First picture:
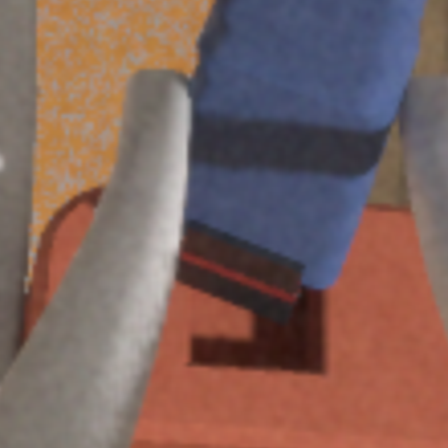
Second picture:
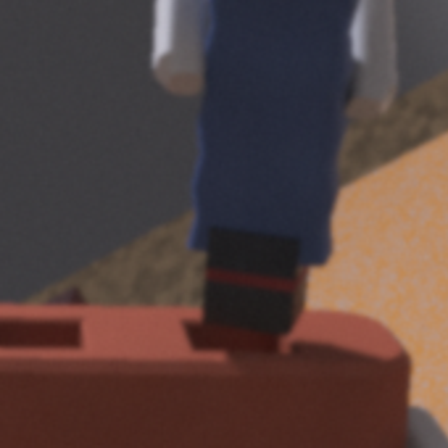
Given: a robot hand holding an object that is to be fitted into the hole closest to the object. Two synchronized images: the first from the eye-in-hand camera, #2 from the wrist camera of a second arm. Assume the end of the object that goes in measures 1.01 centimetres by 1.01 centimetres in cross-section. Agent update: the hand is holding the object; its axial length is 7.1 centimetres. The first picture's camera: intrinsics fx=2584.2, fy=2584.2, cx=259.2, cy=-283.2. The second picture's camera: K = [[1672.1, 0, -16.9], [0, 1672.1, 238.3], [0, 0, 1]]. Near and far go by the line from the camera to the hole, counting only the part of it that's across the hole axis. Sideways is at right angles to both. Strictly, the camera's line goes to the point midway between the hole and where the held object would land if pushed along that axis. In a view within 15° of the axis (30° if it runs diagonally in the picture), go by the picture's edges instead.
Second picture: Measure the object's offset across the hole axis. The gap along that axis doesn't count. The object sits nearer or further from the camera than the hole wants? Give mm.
Nearer, 3 mm.
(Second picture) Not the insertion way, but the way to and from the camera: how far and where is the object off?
3 mm too close to the camera
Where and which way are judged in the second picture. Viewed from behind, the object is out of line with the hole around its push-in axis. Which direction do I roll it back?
Counterclockwise
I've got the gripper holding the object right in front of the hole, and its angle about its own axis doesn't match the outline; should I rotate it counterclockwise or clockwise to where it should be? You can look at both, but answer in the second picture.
Rotate it 20° counterclockwise.
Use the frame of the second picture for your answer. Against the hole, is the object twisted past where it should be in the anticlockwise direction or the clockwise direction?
clockwise
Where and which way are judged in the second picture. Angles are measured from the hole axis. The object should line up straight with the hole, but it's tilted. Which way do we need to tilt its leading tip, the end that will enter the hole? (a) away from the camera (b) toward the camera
b
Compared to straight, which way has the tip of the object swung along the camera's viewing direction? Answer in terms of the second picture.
Away from the camera
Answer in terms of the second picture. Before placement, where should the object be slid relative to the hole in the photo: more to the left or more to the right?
It should be slid more to the left.
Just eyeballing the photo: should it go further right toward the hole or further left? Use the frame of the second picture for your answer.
It should go further left.
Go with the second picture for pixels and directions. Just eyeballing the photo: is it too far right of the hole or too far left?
It's too far right.
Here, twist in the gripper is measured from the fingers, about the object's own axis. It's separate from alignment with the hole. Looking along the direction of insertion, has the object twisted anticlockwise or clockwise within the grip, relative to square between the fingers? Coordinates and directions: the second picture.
clockwise
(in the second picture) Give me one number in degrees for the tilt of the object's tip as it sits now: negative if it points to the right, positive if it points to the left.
+2°
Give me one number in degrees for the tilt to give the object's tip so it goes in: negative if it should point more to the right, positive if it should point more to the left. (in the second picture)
-2°
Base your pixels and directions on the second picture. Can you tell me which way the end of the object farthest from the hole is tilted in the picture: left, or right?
Right
